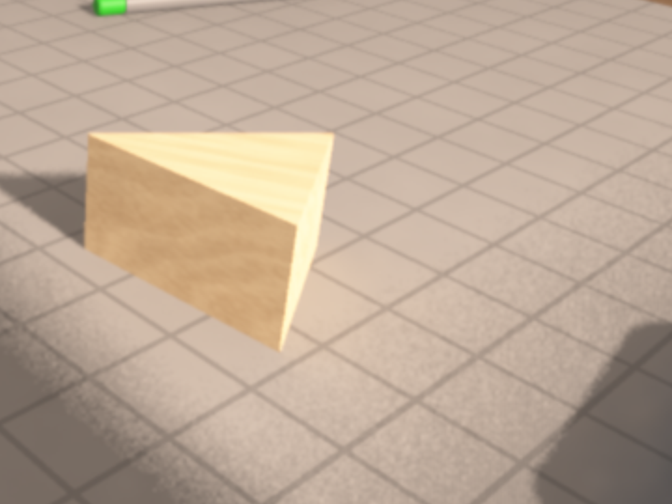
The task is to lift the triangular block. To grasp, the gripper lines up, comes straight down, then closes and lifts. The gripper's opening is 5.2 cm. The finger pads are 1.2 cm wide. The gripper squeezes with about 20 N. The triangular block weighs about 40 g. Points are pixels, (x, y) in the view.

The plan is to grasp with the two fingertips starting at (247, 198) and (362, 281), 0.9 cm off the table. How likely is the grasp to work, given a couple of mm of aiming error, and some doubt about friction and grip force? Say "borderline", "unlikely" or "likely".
borderline
